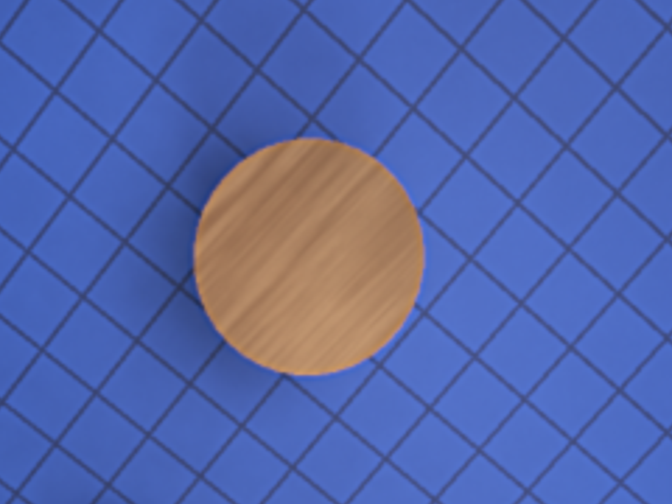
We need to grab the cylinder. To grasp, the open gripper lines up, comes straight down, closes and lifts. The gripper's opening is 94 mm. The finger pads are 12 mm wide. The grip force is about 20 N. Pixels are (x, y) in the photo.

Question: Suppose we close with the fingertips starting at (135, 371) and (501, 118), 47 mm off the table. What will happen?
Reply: It's held firmly, and lifts cleanly.
